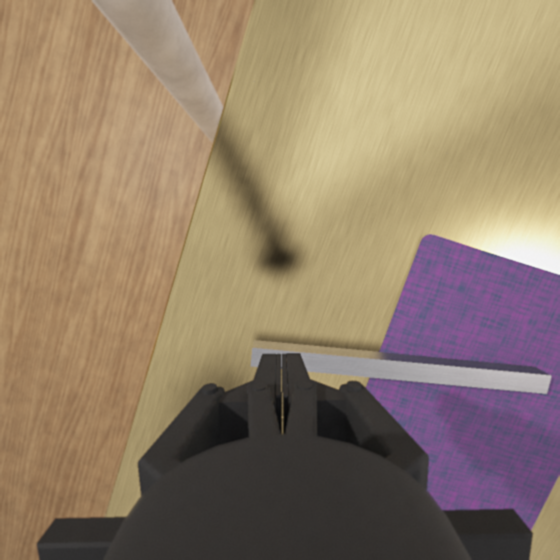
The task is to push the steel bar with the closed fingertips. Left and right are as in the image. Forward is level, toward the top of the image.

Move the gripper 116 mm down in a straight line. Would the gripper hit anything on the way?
No
